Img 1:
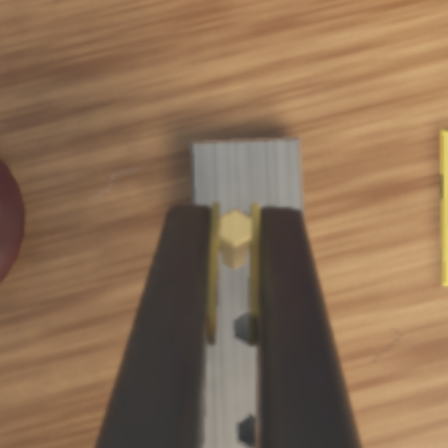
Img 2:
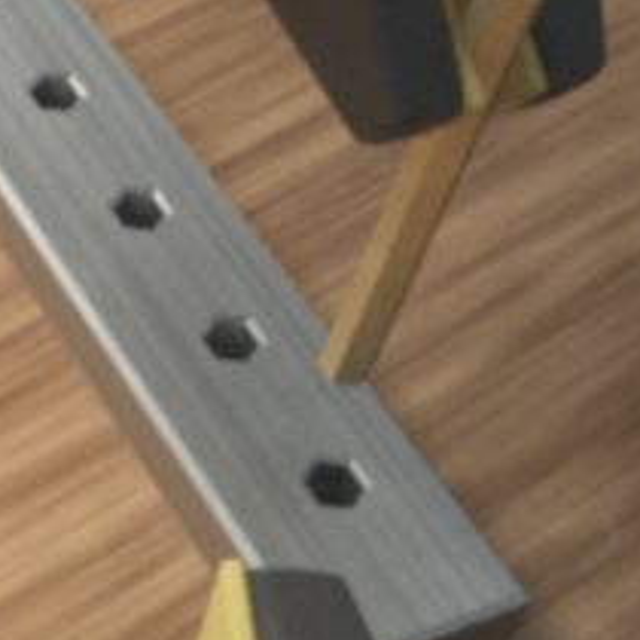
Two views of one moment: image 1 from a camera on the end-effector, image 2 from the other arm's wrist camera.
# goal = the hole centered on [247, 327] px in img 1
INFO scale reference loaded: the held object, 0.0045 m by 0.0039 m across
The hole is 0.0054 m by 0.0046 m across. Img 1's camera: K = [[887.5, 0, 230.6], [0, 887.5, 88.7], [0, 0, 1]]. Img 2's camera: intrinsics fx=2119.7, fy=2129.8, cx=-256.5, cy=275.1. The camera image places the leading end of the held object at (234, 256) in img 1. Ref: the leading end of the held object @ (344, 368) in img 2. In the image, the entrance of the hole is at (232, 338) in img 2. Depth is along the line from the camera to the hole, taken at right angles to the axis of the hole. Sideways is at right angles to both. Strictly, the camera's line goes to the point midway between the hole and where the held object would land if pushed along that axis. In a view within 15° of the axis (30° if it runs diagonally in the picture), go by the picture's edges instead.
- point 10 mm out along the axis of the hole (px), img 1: (247, 331)
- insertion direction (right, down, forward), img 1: [0.01, 0.19, 0.98]
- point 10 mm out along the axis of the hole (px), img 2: (254, 266)
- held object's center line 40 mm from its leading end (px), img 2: (486, 47)
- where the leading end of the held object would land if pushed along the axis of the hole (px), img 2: (321, 431)
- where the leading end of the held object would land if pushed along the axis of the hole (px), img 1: (234, 257)
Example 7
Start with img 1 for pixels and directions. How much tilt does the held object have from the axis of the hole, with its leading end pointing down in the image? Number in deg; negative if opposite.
3.7
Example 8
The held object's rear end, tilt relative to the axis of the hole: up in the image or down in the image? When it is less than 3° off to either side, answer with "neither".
up
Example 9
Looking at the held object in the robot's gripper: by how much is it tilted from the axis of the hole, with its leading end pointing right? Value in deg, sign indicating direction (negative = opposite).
-0.6
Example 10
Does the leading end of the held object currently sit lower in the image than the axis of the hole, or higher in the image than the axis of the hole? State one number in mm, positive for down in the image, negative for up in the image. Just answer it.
-12
